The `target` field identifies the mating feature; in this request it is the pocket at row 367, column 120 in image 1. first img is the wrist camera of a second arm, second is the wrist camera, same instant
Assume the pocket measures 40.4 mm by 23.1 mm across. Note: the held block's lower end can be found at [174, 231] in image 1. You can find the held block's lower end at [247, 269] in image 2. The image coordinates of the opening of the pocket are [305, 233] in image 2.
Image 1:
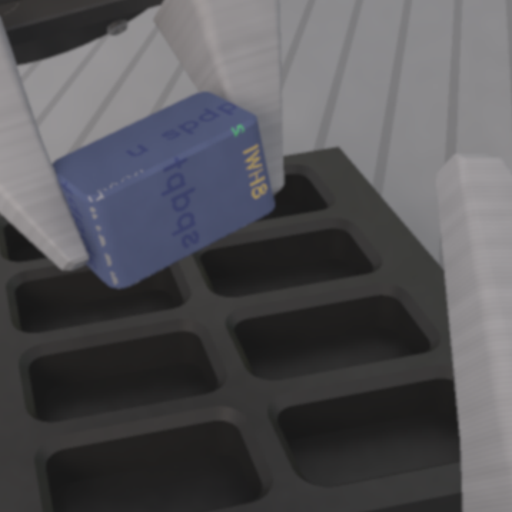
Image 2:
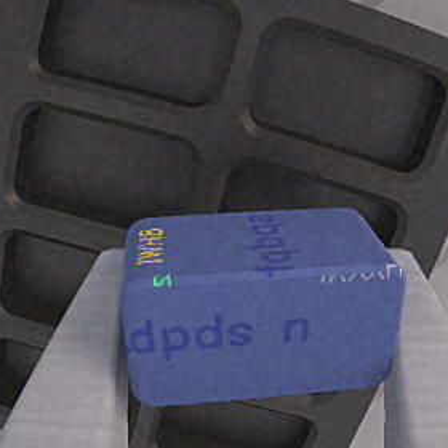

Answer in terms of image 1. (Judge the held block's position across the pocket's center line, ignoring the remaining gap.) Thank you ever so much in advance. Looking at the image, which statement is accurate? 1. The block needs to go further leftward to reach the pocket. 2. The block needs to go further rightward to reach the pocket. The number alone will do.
1
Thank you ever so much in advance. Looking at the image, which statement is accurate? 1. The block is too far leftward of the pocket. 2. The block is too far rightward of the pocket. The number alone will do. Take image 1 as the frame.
2
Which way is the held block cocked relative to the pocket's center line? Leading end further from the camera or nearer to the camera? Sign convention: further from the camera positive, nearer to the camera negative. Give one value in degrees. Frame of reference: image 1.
0
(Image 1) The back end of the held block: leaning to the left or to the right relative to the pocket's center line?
Left
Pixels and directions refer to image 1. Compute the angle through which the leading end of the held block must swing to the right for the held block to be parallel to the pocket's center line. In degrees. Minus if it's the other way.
-10
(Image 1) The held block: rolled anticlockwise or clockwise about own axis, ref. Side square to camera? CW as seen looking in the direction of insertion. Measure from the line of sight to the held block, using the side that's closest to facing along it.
Anticlockwise
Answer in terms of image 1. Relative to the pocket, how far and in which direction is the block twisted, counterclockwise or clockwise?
It's twisted 17° counterclockwise.
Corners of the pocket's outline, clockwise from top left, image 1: [24, 351], [195, 321], [222, 384], [36, 419]
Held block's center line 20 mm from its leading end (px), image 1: [152, 146]
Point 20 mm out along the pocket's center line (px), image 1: [112, 294]
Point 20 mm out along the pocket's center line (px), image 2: [313, 268]
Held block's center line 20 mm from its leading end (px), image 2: [266, 336]
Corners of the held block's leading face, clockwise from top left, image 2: [131, 221], [358, 210], [348, 310], [141, 325]
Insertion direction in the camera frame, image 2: [0.00, -0.42, 0.91]
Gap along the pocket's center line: 34.7 mm
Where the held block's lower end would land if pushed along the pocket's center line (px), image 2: [250, 206]
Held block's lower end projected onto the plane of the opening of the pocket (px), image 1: [182, 363]
